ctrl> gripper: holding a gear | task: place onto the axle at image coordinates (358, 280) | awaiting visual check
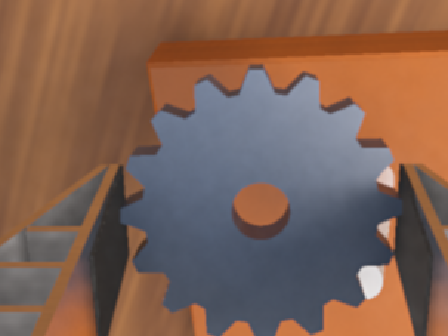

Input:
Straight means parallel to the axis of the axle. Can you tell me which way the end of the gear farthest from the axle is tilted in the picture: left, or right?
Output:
Right

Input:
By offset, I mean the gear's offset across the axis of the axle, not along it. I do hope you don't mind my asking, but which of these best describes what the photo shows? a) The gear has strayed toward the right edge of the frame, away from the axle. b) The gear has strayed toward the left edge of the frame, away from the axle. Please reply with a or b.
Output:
b

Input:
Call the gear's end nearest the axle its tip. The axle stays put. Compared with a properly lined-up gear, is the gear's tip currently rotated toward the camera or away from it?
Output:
The tip is rotated 19.6° away from the camera.

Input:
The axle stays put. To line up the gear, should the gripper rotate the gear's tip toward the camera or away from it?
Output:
Rotate the tip 19.6° toward the camera.

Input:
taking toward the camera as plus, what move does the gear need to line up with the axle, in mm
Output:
-18.8 mm

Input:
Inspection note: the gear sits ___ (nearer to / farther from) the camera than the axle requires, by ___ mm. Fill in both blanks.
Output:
Nearer to, 18.8 mm
